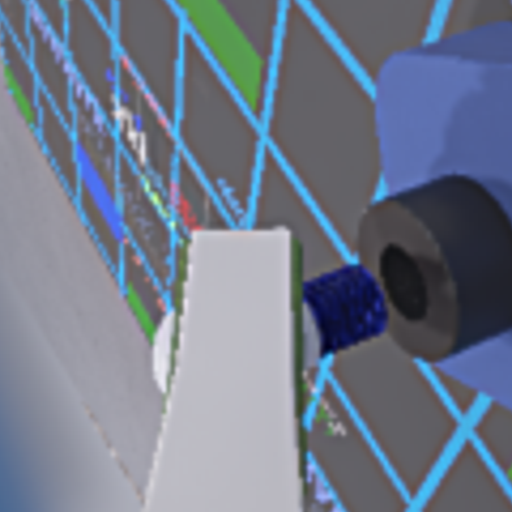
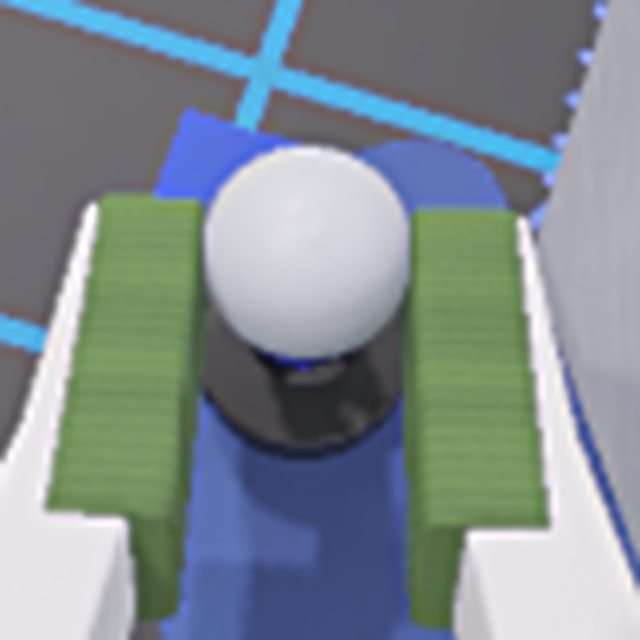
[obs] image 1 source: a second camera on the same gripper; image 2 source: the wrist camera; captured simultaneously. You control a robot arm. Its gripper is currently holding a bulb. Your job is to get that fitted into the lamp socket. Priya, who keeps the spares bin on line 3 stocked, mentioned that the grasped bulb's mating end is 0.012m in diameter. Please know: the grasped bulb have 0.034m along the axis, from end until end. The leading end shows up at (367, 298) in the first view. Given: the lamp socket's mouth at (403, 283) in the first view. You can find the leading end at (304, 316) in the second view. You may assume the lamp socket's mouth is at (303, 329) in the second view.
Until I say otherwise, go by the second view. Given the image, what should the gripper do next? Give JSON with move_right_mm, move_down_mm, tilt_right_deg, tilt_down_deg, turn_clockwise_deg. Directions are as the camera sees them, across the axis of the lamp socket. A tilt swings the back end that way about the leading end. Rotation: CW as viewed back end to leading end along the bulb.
{"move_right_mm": 0.0, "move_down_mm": -0.1, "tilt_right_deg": 0, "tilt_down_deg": 0, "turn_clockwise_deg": 0}
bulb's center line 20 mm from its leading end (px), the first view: (251, 345)
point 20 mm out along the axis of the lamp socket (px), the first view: (290, 329)
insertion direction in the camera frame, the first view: [0.87, -0.37, 0.31]
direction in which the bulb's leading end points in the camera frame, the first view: [0.87, -0.37, 0.32]
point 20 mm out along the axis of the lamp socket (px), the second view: (305, 283)
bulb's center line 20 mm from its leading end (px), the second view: (306, 267)
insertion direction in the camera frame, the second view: [-0.02, 0.24, 0.97]
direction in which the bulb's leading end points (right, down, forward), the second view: [-0.02, 0.24, 0.97]
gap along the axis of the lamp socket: 7 mm
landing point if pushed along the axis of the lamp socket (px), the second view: (303, 330)
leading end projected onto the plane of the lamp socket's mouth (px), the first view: (403, 284)
